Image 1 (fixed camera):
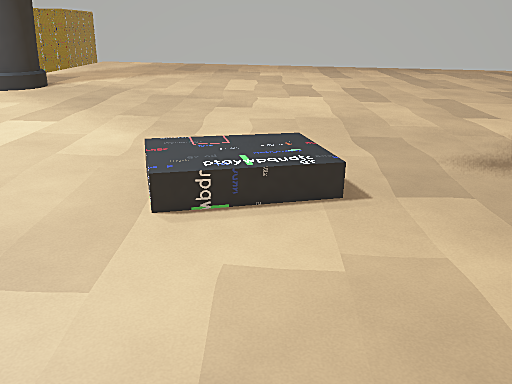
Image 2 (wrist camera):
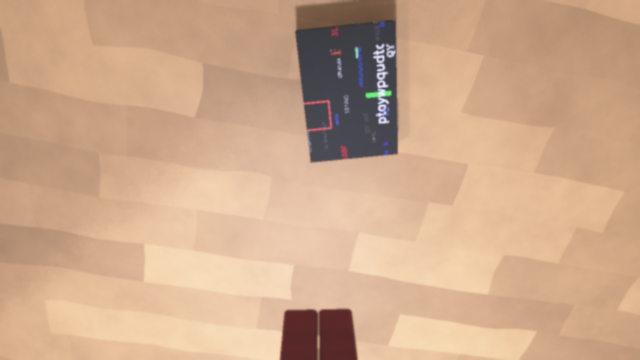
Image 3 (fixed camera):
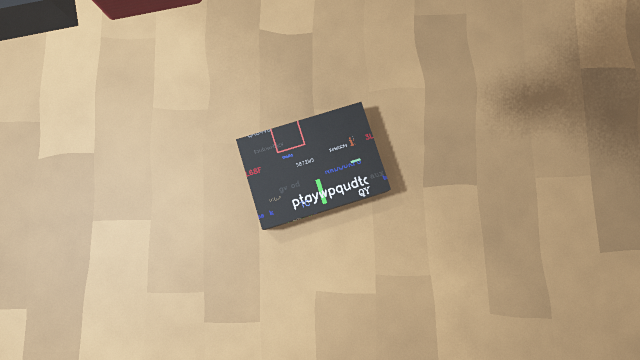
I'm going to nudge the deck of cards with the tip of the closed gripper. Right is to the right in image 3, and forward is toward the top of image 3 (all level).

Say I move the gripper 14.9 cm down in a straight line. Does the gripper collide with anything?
No.
